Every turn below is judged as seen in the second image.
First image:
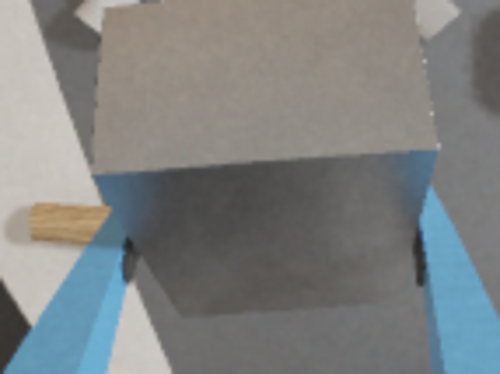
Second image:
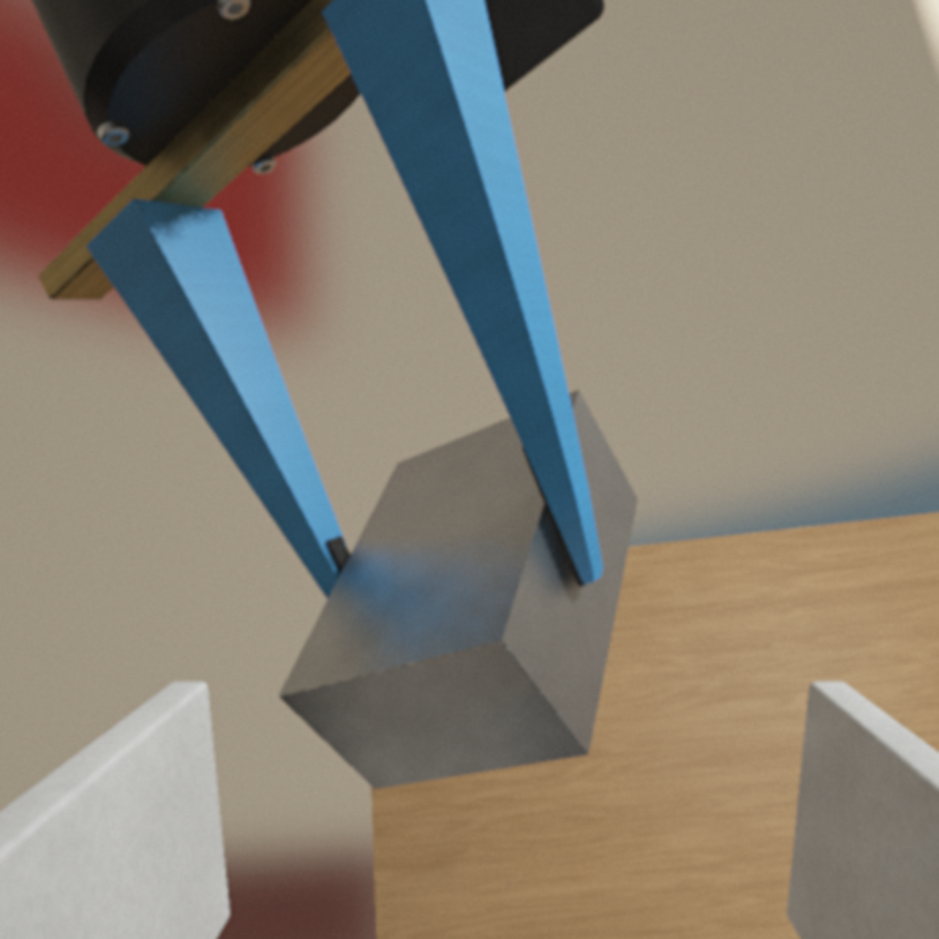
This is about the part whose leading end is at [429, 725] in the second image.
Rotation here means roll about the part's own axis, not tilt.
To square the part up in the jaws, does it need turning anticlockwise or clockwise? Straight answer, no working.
Anticlockwise

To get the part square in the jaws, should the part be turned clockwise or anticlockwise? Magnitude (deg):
4.7° anticlockwise
